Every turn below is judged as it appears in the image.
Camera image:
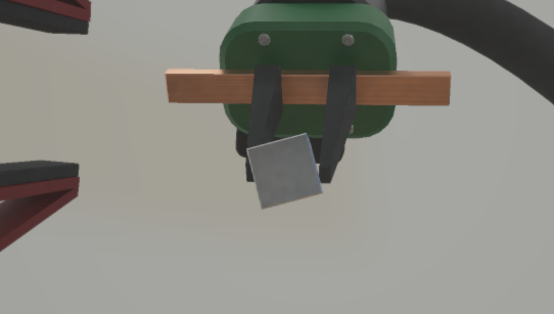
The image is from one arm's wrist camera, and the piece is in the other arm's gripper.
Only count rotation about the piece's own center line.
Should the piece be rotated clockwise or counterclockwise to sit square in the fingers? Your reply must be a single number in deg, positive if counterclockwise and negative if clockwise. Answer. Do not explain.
-16
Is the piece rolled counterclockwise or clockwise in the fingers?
Counterclockwise
